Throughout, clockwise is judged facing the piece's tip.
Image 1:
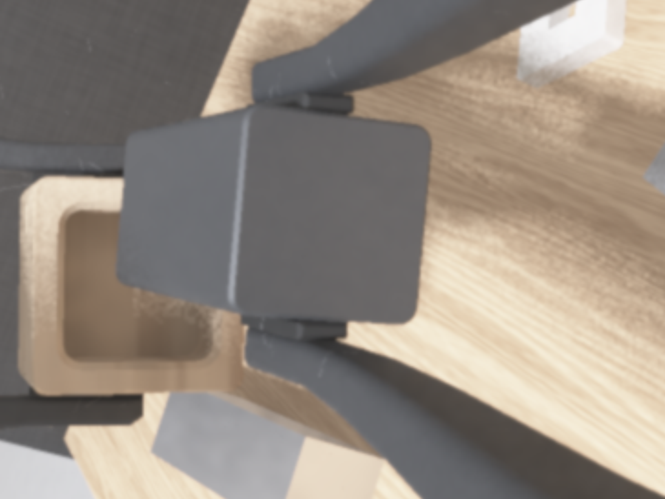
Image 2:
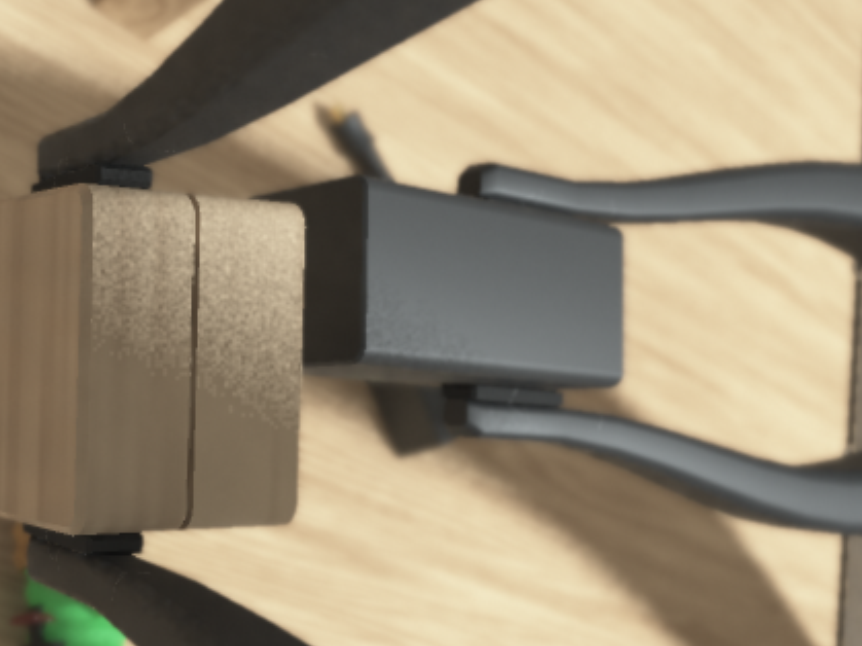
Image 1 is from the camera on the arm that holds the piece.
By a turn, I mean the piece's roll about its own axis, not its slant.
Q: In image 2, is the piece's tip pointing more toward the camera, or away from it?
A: Toward
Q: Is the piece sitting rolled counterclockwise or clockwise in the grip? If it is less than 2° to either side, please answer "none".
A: Counterclockwise
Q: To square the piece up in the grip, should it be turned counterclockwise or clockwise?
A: Clockwise
